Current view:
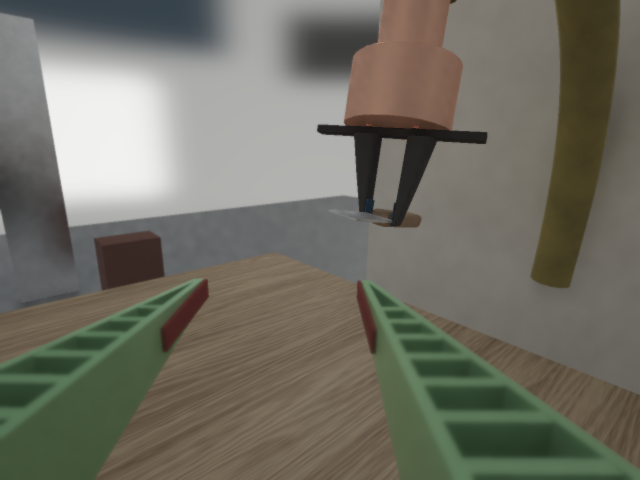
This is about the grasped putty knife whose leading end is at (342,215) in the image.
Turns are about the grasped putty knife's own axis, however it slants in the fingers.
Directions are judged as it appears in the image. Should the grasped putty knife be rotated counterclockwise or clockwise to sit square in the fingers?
Counterclockwise
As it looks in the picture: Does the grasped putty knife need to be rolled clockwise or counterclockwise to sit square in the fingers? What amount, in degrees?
7° counterclockwise
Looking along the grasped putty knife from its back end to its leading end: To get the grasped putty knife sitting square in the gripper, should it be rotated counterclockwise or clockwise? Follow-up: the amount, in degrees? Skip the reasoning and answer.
7° clockwise
